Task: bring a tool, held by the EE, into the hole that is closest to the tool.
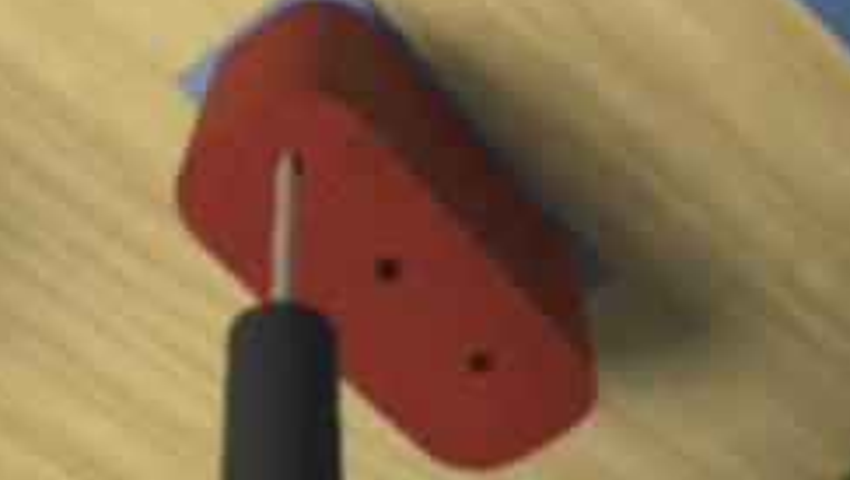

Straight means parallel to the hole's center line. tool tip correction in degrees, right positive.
6

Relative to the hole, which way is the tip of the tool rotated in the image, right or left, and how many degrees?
Left, 6 degrees

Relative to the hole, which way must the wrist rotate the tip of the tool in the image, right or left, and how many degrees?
Right, 6 degrees

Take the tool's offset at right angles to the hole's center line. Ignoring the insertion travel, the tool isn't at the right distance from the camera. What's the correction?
Move it farther from the camera.

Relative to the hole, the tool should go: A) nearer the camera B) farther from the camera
B

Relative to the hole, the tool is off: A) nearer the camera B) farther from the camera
A

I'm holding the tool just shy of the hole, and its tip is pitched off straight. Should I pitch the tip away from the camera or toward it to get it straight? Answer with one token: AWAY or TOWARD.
AWAY

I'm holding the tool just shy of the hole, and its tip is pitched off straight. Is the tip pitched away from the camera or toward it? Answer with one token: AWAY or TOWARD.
TOWARD

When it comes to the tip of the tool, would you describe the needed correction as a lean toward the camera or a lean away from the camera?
Away
